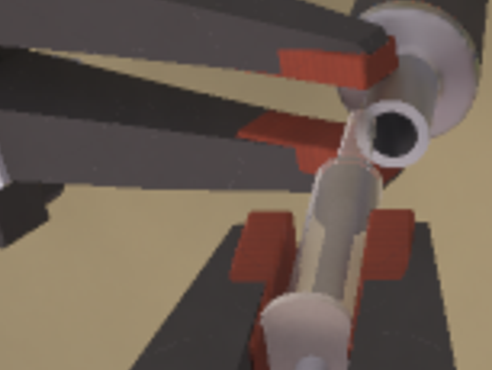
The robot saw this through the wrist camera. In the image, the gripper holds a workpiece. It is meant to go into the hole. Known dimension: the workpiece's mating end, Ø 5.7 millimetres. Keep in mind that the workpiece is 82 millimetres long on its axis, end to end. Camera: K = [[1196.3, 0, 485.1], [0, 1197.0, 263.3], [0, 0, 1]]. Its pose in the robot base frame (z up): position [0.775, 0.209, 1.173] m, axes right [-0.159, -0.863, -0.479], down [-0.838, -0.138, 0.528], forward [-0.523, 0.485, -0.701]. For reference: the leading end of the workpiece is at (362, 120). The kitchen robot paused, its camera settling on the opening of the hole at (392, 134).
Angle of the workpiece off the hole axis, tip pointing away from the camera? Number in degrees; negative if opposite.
0

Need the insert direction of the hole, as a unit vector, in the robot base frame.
[0.00, 0.45, -0.89]

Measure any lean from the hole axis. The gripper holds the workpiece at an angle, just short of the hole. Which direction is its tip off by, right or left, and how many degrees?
Left, 2 degrees

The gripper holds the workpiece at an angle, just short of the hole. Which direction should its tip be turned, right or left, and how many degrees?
Right, 2 degrees

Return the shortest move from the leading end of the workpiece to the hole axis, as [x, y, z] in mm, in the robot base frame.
[-3.4, -4.1, -2.0]

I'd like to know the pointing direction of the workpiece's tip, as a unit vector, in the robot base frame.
[0.02, 0.48, -0.88]
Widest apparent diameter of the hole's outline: 51 px
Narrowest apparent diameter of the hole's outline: 45 px
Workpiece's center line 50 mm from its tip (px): (328, 288)
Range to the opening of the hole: 20.5 cm
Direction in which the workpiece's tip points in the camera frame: [0.00, -0.55, 0.84]
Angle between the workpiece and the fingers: 0°
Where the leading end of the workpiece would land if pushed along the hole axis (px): (362, 120)
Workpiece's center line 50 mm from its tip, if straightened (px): (314, 283)
